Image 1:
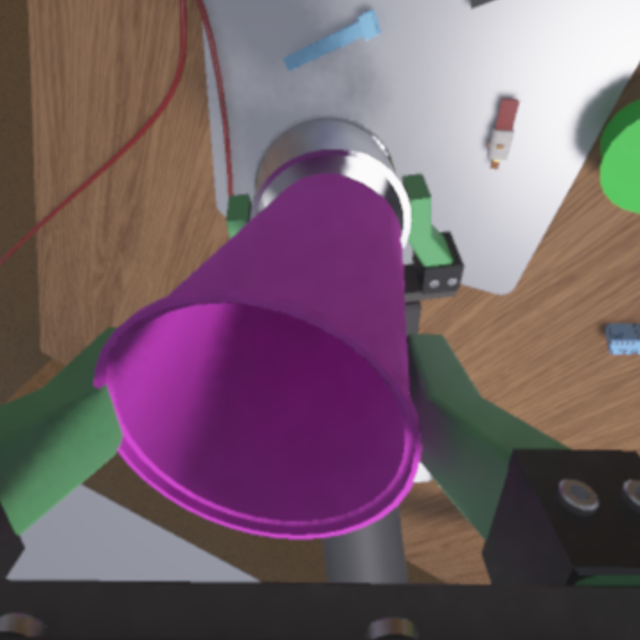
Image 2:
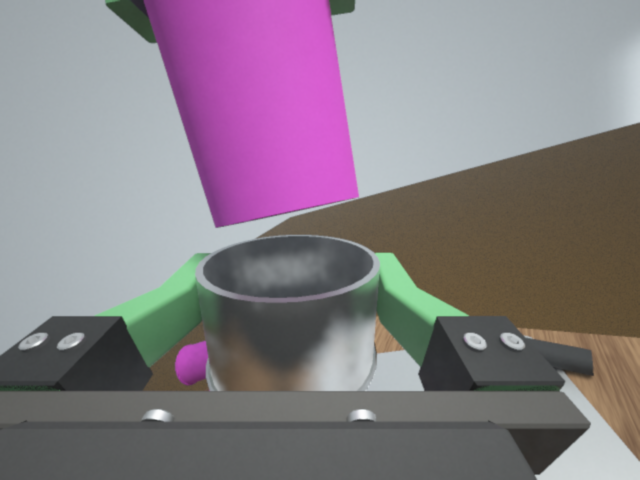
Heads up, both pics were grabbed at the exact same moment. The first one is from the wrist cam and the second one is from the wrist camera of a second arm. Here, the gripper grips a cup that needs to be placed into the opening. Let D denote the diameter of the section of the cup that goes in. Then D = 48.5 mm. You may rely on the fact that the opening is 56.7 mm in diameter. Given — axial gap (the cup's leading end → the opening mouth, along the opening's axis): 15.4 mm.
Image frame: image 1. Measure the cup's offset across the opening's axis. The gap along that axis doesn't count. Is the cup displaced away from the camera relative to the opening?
No
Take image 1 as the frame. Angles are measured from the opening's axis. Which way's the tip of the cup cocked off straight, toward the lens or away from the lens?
Away
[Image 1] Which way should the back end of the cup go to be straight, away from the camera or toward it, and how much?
Away from the camera, 9 degrees.
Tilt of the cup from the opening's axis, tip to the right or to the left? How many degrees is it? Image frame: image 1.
right, 12 degrees
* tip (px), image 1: [331, 243]
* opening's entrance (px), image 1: [330, 229]
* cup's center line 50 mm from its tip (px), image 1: [299, 322]
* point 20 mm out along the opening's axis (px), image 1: [334, 257]
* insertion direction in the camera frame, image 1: [-0.06, -0.61, 0.79]
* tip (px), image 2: [289, 212]
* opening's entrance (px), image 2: [291, 256]
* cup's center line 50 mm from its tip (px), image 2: [253, 58]
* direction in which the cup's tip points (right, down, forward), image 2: [0.21, 0.97, 0.13]
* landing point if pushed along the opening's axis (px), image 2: [291, 254]
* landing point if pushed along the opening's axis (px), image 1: [328, 223]
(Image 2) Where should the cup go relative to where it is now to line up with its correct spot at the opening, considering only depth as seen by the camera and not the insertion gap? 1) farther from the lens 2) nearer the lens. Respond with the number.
2
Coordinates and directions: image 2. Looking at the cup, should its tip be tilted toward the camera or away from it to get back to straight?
away
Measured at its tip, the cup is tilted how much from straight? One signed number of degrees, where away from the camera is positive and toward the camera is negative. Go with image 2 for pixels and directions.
-10°
